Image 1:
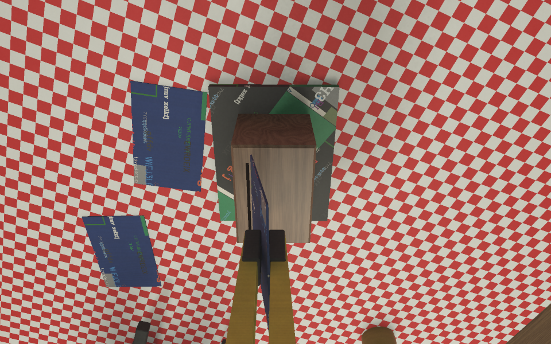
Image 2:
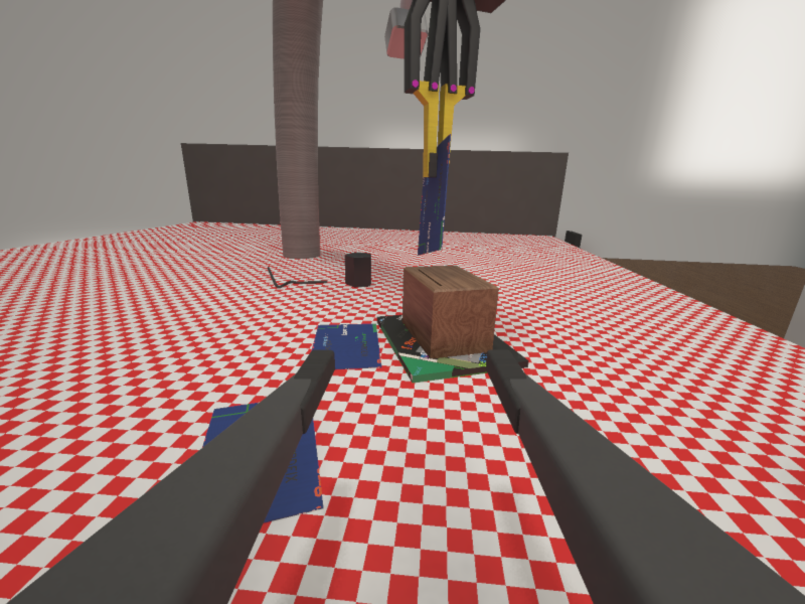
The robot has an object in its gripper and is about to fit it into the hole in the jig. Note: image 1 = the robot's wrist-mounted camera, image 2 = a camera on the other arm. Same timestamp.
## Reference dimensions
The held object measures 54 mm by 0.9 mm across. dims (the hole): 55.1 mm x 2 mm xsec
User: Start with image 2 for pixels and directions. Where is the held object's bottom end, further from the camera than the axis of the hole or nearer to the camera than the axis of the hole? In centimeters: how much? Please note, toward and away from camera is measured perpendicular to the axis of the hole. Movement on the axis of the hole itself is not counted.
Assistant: 1.3 cm further
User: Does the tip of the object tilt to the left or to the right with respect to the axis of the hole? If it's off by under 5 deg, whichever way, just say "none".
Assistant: none
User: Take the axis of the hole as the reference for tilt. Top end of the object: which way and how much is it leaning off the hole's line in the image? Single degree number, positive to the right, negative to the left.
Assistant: 2°
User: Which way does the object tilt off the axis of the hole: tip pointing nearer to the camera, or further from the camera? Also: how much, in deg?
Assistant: 17 deg nearer
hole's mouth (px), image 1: [248, 200]
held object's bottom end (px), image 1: [252, 198]
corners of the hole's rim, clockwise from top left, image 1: [245, 163], [248, 163], [251, 232], [248, 232]
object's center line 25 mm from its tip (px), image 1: [255, 213]
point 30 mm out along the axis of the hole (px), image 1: [245, 229]
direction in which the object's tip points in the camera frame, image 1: [-0.13, -0.25, 0.96]
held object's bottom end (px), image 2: [428, 252]
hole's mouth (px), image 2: [428, 276]
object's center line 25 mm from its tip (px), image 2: [430, 222]
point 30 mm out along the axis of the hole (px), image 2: [430, 239]
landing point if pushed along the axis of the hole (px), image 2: [427, 273]
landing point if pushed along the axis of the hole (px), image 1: [253, 183]
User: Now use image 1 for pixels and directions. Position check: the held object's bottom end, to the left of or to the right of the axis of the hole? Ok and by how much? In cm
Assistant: 0.2 cm right
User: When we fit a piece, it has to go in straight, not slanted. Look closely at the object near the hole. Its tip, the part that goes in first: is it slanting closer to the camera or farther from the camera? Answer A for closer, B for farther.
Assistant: B
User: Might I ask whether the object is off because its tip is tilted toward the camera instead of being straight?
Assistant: No
